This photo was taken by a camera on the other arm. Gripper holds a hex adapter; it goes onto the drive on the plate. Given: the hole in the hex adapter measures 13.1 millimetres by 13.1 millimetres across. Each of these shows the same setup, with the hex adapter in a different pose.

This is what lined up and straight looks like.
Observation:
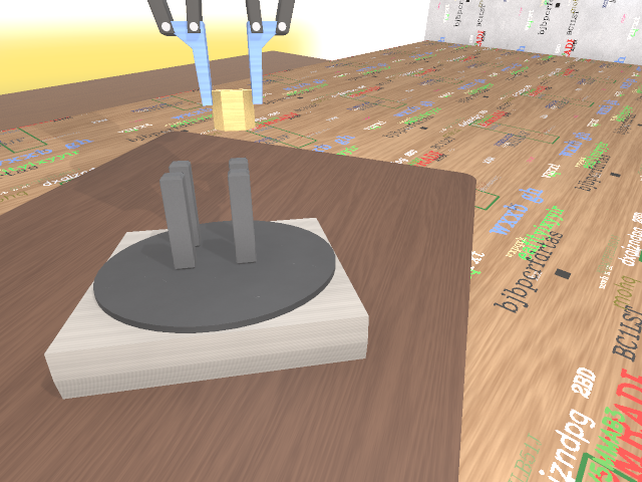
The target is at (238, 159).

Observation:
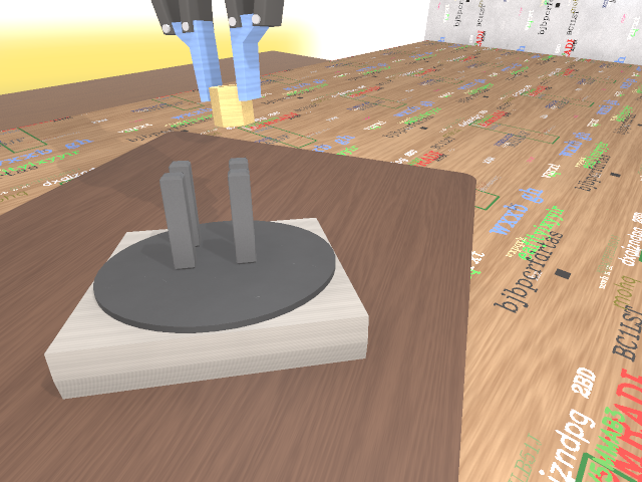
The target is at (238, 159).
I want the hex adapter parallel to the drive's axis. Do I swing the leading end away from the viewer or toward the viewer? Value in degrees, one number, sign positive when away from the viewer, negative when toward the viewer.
-1
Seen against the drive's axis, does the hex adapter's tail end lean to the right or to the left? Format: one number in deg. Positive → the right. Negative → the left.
-3
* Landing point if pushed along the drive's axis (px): (237, 158)
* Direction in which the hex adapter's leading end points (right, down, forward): [0.06, 0.90, 0.42]

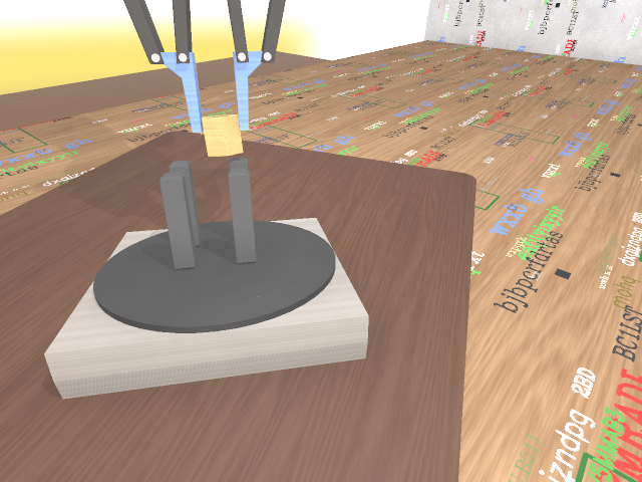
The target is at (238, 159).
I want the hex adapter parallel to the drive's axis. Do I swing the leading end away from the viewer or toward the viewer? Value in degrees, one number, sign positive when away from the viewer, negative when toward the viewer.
2
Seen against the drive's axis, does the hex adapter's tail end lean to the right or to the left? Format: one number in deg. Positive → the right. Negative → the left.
-3
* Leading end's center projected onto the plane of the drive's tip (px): (225, 159)
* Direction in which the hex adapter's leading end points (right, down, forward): [0.07, 0.93, 0.37]

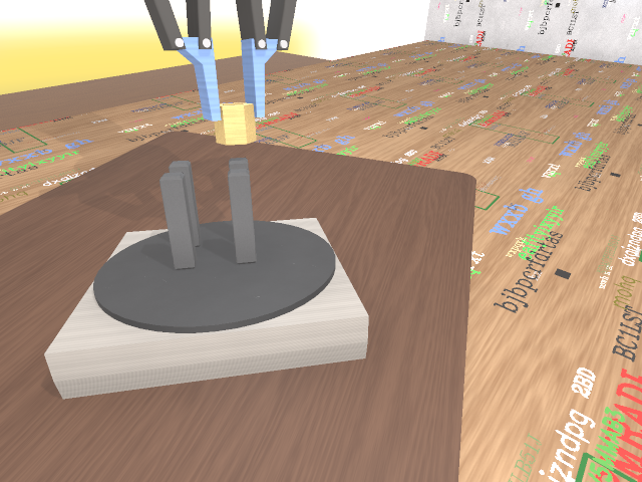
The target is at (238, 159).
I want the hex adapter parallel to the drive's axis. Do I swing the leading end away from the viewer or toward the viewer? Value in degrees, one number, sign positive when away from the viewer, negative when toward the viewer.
0
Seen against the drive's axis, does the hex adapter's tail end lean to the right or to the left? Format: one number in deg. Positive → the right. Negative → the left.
0
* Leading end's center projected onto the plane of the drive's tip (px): (238, 159)
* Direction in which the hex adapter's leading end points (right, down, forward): [0.02, 0.92, 0.39]

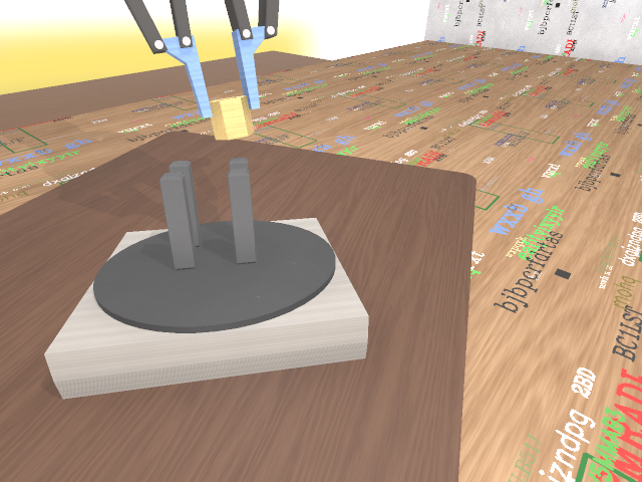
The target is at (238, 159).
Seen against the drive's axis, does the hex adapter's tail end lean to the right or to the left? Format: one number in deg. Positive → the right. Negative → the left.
-7
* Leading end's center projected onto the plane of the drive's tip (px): (237, 158)
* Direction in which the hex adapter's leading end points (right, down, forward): [0.14, 0.90, 0.41]

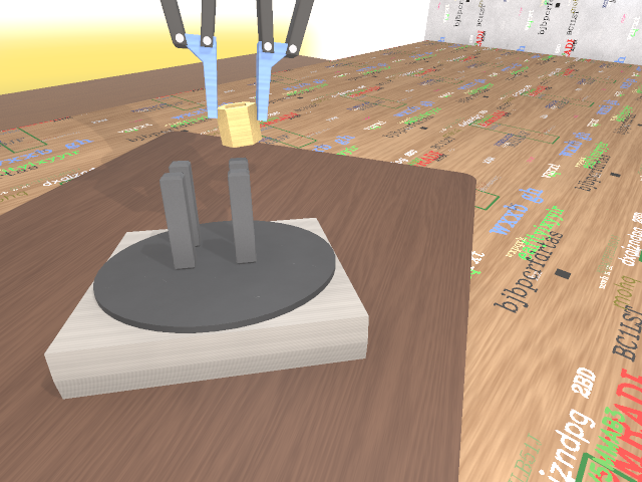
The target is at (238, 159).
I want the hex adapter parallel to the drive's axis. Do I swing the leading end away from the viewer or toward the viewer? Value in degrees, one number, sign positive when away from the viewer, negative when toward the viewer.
-4
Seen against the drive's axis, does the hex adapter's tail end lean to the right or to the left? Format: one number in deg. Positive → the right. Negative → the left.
-6
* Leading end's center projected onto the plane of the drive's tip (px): (243, 158)
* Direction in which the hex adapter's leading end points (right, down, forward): [0.10, 0.88, 0.47]

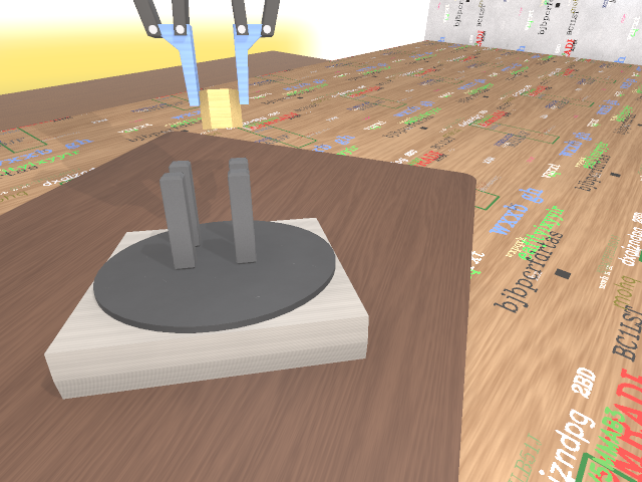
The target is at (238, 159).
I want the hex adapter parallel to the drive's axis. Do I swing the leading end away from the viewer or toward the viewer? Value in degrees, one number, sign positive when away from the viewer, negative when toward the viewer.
7
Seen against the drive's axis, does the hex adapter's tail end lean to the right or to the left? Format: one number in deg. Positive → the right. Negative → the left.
-1
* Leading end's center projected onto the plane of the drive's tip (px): (226, 157)
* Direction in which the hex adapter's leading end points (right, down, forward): [0.05, 0.96, 0.28]

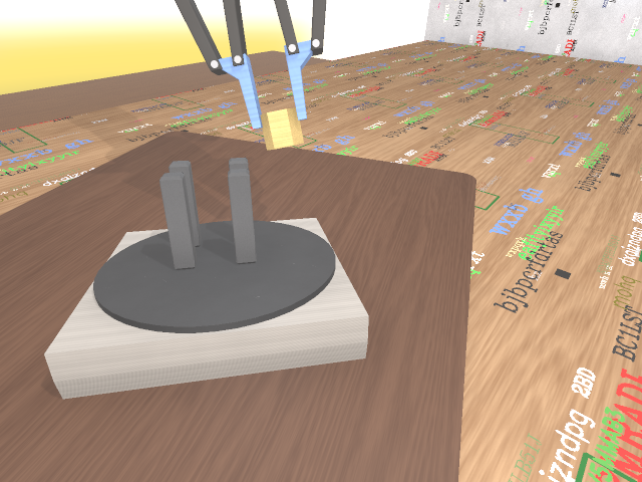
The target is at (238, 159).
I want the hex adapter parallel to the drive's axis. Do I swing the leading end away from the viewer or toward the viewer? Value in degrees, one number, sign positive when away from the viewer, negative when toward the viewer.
9
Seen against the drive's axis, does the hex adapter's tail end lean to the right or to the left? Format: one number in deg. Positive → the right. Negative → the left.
-9
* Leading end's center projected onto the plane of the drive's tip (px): (285, 155)
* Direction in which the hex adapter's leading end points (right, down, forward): [0.19, 0.95, 0.26]
